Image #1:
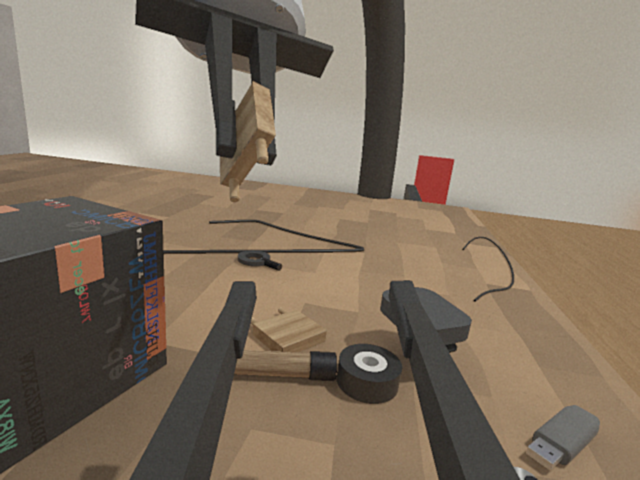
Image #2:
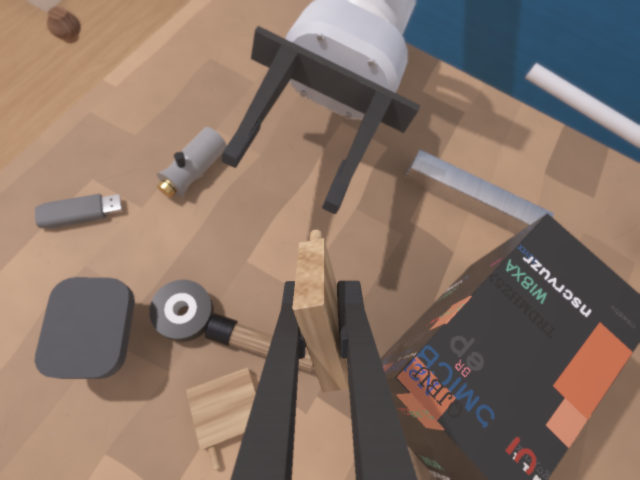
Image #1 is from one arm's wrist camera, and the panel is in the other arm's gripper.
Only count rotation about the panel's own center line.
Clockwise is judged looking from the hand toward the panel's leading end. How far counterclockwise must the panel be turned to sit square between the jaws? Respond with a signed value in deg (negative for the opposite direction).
-13

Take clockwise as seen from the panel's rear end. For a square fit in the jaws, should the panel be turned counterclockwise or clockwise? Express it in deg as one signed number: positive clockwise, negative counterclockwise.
13

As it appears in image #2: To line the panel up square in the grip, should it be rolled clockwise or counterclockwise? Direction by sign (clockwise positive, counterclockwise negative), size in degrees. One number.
13
